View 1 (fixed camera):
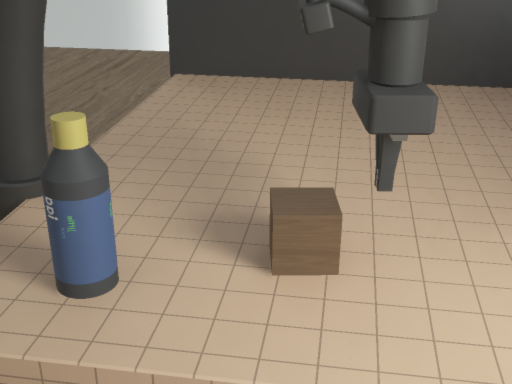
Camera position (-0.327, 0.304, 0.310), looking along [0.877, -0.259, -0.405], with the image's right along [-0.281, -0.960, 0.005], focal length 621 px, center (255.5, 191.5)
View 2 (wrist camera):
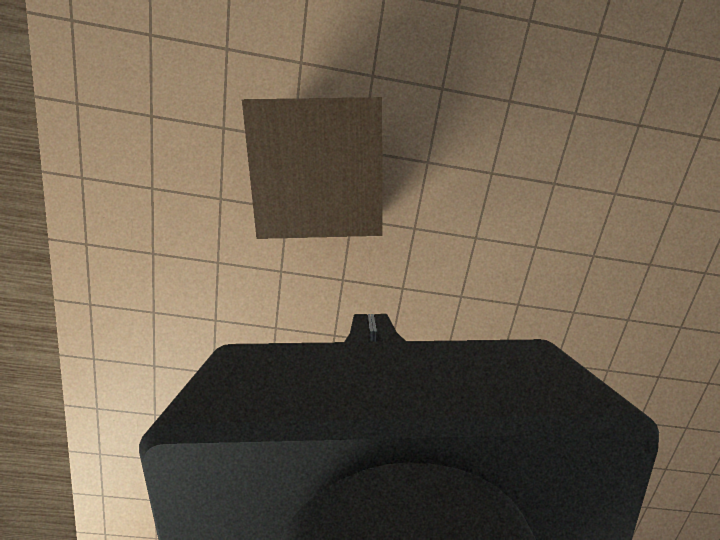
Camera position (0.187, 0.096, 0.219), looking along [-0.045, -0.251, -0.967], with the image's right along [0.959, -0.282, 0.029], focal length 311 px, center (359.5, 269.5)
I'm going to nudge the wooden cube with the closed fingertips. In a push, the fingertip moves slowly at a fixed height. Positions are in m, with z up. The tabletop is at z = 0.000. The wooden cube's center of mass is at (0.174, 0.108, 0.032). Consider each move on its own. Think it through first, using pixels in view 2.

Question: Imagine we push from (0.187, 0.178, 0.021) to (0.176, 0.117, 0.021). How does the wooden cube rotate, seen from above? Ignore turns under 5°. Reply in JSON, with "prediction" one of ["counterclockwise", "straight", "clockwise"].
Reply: Center of mass: (322, 174)
Path: (306, 40) to (323, 159)
Looking along the push, its line passes 0.001 m left of the center of mass.
That leaves almost no lever to turn it.
Answer: {"prediction": "straight"}

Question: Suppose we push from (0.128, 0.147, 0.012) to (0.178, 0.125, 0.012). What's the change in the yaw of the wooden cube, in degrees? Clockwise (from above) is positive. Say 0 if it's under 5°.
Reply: Center of mass: (322, 174)
Path: (233, 133) to (321, 146)
Looking along the push, its line passes 0.017 m left of the center of mass.
Pushing on the left turns it clockwise.
Answer: 36

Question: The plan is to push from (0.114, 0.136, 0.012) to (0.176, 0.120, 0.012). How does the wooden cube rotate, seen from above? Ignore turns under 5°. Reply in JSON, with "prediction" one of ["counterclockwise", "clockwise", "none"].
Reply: Center of mass: (322, 174)
Path: (218, 158) to (321, 156)
Looking along the push, its line passes 0.012 m left of the center of mass.
Pushing on the left turns it clockwise.
Answer: {"prediction": "clockwise"}

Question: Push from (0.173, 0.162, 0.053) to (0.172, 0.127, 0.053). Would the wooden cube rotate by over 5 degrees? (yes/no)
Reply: Center of mass: (322, 174)
Path: (279, 56) to (303, 135)
Looking along the push, its line passes 0.002 m right of the center of mass.
That leaves almost no lever to turn it.
Answer: no

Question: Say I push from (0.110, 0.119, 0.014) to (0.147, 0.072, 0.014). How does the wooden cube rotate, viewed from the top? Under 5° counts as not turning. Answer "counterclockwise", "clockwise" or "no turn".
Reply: Center of mass: (322, 174)
Path: (223, 187) to (302, 241)
Looking along the push, its line passes 0.043 m right of the center of mass.
Pushing on the right turns it counterclockwise.
Answer: counterclockwise

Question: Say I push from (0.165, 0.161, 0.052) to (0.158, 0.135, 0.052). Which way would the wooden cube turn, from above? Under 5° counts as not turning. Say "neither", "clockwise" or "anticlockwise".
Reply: Center of mass: (322, 174)
Path: (265, 63) to (270, 127)
Looking along the push, its line passes 0.022 m right of the center of mass.
Pushing on the right turns it counterclockwise.
Answer: anticlockwise
